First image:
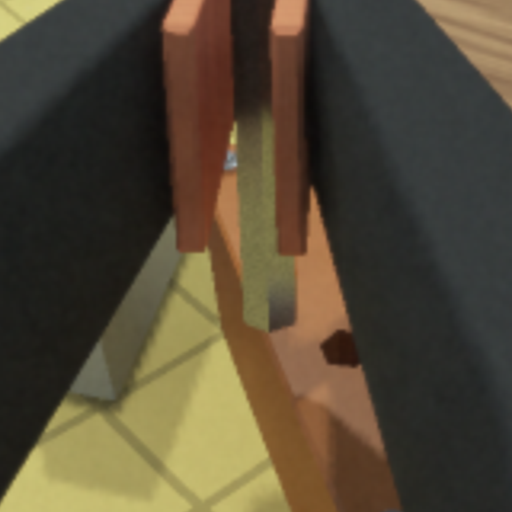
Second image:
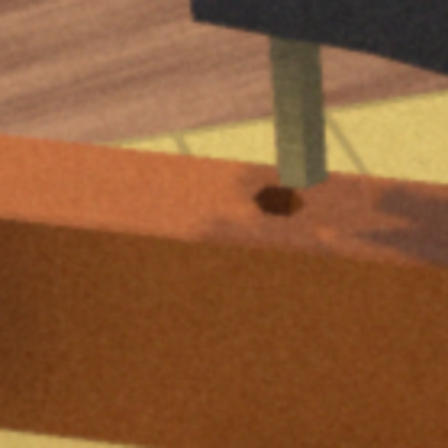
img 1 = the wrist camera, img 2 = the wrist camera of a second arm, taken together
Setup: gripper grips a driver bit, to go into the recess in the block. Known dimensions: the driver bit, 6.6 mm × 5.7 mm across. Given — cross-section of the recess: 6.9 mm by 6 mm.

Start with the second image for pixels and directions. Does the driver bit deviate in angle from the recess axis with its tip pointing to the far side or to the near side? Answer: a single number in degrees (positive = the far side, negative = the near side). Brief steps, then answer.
Tip at (302, 177)
10 mm back along its center line: (297, 104)
If it were straight, that would be at (310, 109)
The difference has a component of 4.4 px to the far side
At about 4.98 px/mm, that's 4.4 / 4.98 = 0.9 mm
Its rear end leans asin(0.9 / 10) = 5° that way, so its tip points to the near side
Final answer: -5
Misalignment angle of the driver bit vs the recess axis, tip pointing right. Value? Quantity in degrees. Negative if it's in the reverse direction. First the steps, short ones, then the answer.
Tip at (302, 177)
10 mm back along its center line: (297, 104)
If it were straight, that would be at (310, 109)
The difference has a component of 13.7 px left
At about 8.62 px/mm, that's 13.7 / 8.62 = 1.6 mm
Its rear end leans asin(1.6 / 10) = 9° that way, so its tip points right
Final answer: 9
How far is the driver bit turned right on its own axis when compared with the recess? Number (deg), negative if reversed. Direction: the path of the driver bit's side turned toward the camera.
-19
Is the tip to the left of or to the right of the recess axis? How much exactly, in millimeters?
2.5 mm right
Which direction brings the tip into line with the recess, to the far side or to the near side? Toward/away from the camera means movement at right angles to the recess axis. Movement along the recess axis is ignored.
far side
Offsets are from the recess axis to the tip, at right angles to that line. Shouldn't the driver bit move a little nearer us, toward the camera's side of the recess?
No
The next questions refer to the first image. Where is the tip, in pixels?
(271, 317)
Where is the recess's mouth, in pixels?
(346, 348)
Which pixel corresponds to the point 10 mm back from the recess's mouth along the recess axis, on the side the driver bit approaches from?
(343, 292)
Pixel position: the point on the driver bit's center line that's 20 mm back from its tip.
(265, 164)
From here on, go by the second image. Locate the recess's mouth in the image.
(278, 200)
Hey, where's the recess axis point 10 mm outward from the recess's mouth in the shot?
(286, 137)
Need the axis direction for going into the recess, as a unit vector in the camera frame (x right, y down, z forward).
[-0.04, 0.86, 0.52]
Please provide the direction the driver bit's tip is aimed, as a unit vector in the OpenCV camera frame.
[0.10, 0.90, 0.41]
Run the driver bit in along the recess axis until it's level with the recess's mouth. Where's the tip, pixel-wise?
(293, 249)
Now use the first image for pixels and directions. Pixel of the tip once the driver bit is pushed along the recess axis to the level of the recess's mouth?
(279, 380)
